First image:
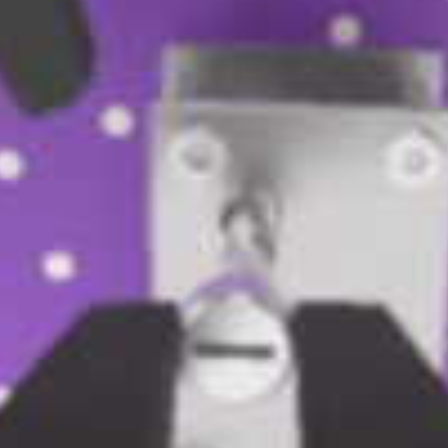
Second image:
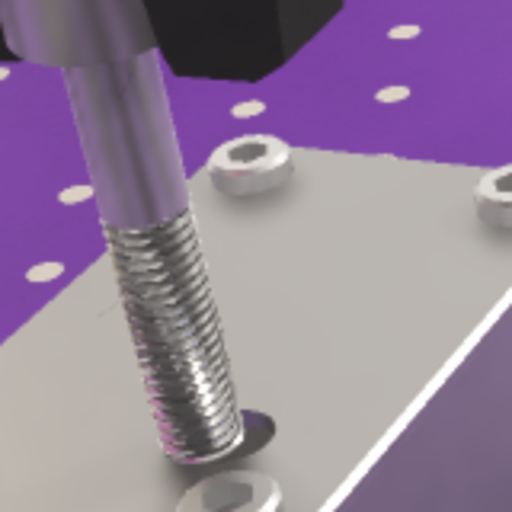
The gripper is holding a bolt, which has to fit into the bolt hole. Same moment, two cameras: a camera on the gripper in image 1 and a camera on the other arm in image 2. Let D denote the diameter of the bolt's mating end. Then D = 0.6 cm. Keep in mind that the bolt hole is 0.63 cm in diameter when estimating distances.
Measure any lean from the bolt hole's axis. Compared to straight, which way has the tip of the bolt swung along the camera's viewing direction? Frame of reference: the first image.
Away from the camera
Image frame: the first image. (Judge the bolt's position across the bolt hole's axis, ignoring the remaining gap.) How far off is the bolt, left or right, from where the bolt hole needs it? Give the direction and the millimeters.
1.4 mm right
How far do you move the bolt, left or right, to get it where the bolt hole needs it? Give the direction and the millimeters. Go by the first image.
1.4 mm left
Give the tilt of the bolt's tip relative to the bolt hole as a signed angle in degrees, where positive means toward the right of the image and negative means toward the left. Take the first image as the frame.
+3°
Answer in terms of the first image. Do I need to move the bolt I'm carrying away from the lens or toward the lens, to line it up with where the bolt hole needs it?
I need to move it away from the lens.
